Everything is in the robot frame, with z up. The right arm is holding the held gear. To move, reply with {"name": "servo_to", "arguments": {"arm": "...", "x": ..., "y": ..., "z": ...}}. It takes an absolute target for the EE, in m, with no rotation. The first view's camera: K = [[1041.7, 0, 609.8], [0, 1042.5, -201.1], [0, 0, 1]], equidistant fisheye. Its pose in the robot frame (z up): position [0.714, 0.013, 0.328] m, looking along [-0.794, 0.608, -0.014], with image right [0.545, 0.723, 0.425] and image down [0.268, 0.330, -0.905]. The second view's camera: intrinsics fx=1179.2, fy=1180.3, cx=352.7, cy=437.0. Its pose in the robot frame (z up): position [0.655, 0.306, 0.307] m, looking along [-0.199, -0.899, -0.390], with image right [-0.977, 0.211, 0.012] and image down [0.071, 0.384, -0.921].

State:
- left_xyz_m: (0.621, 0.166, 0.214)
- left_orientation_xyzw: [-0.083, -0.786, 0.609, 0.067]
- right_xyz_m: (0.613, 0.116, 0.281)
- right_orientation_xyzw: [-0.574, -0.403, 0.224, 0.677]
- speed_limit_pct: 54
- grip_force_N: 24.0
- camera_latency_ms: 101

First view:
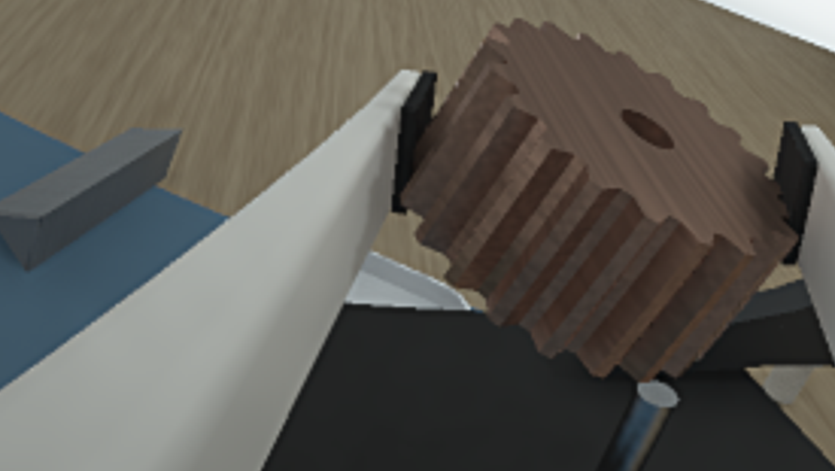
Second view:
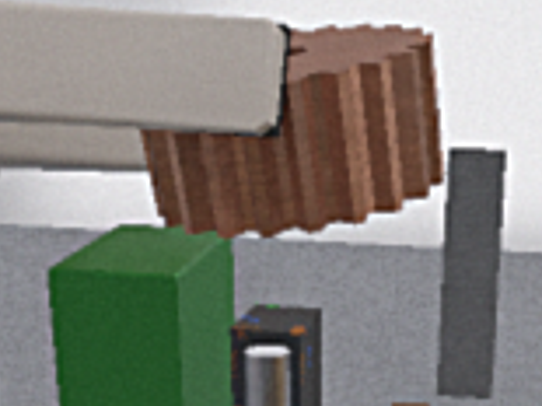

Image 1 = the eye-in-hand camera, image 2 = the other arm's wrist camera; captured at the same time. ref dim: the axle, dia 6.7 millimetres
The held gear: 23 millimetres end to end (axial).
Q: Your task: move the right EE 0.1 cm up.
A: {"name": "servo_to", "arguments": {"arm": "right", "x": 0.613, "y": 0.116, "z": 0.282}}
